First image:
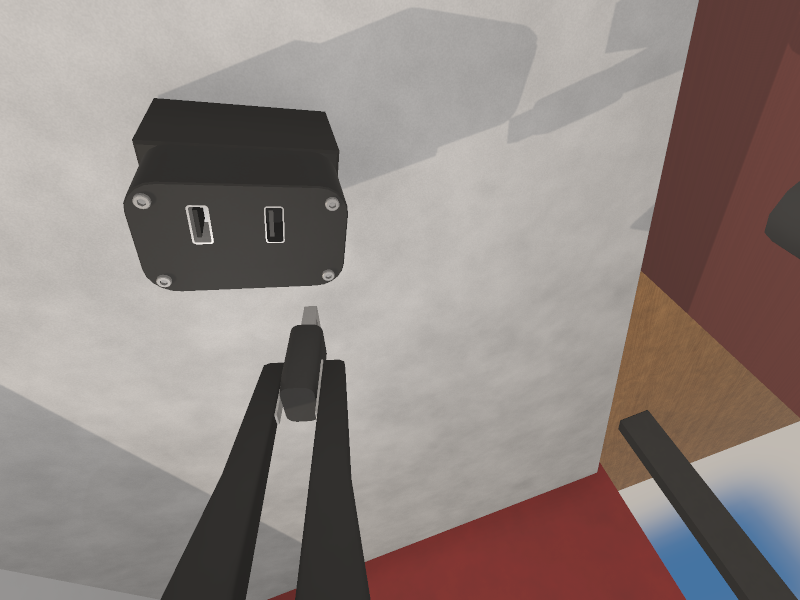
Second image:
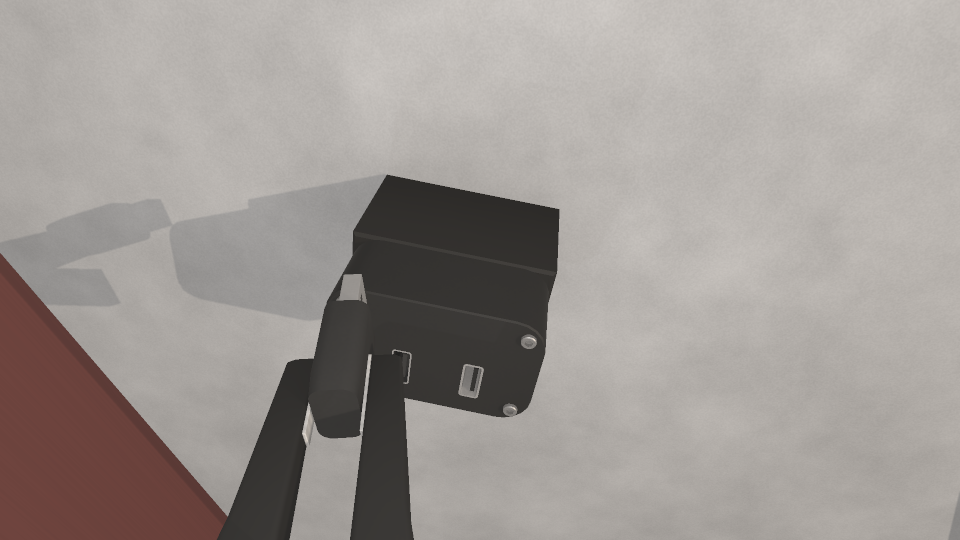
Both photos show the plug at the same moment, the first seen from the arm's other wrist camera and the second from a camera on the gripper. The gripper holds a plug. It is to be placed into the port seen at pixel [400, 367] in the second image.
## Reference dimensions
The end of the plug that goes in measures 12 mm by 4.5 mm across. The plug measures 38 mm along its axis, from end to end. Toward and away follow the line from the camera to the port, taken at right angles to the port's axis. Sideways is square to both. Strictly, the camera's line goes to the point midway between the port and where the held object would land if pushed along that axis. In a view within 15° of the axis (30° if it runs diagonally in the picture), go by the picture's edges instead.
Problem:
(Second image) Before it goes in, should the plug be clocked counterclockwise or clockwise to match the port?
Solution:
clockwise
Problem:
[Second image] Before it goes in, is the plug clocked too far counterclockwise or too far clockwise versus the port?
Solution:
counterclockwise
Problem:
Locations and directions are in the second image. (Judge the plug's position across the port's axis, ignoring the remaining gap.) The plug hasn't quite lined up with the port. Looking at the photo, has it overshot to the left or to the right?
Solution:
It has overshot to the left.
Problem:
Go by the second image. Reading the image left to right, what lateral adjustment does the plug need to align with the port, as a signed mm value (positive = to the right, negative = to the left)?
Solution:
+19.0 mm
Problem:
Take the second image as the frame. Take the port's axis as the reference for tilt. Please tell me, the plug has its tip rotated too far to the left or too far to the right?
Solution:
Too far to the left.
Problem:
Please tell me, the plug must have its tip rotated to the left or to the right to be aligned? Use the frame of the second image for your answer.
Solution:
To the right.
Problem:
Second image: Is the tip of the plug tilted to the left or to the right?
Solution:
The tip is tilted to the left.
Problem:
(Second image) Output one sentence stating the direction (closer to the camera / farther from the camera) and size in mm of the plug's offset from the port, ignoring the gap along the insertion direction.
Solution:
The plug is 29.7 mm closer to the camera.
